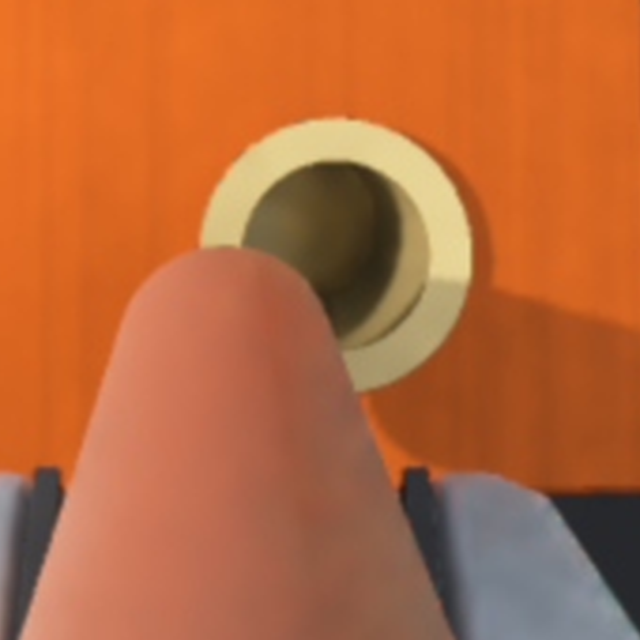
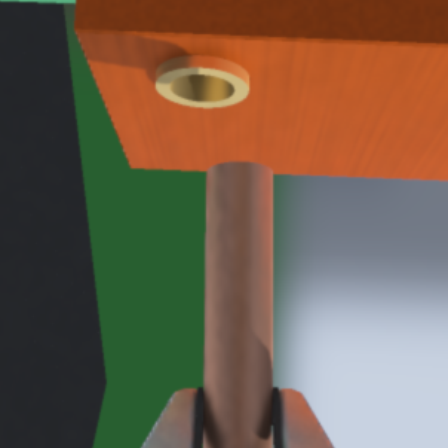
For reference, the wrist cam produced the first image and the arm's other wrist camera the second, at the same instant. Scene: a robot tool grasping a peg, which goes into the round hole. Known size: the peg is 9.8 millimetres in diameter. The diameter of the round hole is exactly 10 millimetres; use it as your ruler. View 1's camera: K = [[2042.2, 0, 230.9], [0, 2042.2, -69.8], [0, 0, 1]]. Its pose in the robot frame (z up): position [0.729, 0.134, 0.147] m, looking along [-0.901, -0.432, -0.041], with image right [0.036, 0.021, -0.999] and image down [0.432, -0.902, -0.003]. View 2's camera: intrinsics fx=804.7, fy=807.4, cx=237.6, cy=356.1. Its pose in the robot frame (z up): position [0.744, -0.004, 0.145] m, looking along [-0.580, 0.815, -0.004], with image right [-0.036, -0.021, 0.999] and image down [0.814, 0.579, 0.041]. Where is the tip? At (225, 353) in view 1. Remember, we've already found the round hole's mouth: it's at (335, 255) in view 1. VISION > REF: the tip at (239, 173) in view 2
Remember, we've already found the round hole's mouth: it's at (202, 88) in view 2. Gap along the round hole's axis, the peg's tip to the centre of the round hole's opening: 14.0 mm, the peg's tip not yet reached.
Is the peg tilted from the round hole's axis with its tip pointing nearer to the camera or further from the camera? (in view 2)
further
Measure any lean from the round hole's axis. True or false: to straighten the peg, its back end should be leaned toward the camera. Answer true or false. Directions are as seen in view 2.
false
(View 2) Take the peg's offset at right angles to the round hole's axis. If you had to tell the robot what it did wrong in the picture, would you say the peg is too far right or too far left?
I'd say it's too far right.
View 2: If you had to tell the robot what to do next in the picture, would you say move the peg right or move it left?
I'd say move it left.
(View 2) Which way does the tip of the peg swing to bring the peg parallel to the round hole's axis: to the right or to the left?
right
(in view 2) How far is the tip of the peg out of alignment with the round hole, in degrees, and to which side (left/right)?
2 degrees, left
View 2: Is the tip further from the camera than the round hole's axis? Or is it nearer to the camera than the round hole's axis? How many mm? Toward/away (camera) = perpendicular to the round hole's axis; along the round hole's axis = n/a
nearer, 4 mm
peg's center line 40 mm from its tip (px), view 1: (233, 599)
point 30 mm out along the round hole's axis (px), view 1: (409, 318)
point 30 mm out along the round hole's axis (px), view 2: (193, 284)
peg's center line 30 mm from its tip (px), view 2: (238, 377)
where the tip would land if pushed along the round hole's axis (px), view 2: (243, 81)
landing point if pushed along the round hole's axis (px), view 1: (215, 319)
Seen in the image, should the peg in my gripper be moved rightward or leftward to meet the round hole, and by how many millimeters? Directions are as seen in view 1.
Rightward, 6 mm
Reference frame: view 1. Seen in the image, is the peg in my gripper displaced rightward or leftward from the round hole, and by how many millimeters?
Leftward, 6 mm
